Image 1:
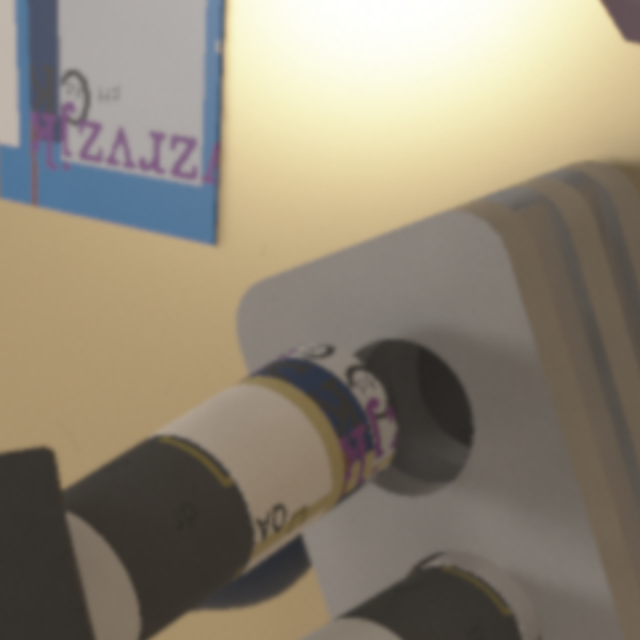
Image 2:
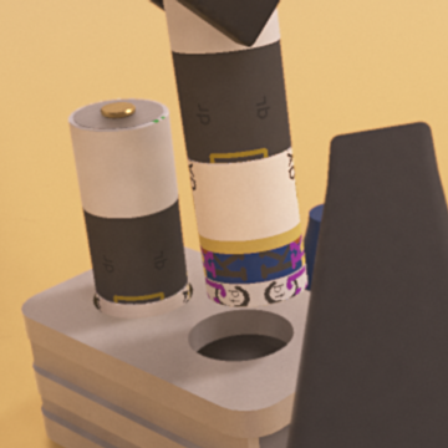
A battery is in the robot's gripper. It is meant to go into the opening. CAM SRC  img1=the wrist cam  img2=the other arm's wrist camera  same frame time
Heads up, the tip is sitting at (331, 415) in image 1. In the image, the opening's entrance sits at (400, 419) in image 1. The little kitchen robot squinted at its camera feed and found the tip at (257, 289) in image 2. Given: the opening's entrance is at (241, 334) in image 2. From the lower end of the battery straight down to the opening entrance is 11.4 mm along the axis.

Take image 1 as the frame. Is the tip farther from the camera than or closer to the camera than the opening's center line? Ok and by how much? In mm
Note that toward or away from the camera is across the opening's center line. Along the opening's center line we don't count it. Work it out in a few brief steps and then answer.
Image 1: tip at (331, 415), opening at (400, 419)
Image 2: tip at (257, 289), opening at (241, 334)
Let g be the gap along the axis, d the offset away from image 1's camera, and s the offset downward in image 1
s ≈ -4.6 mm
In image 1 it looks 7.8 mm out along the axis: 0.62 g + 0.79 d + 0.01 s = 7.8
In image 2 it looks 9.0 mm out along the axis: 0.87 g + 0.39 d + 0.3 s = 9.0
Solving: g = 11.5 mm, d = 0.9 mm
Answer: 0.9 mm farther

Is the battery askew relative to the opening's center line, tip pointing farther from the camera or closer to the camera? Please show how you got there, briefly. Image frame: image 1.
If it were straight, the battery would be seen about 40° from end-on
It's seen about 44° from end-on
Its tail end leans 44 - 40 = 4° farther from the camera, so its tip points closer to the camera
Answer: closer

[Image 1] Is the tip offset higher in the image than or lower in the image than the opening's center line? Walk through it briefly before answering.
Tip at (331, 415), opening at (400, 419)
Gap along the axis ≈ 11.4 mm
Pushed straight in, it lands at (380, 391)
Its miss has a component of 32.9 px up in the image
Scale that way ≈ 7.16 px/mm
Offset = 32.9 / 7.16 = 4.6 mm
Answer: higher
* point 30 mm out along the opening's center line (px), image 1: (263, 486)
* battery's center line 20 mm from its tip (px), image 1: (237, 477)
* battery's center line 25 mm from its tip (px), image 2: (242, 173)
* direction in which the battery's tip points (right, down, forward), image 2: [0.09, 0.91, 0.41]
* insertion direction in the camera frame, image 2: [0.03, 0.86, 0.51]
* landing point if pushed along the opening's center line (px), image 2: (261, 337)
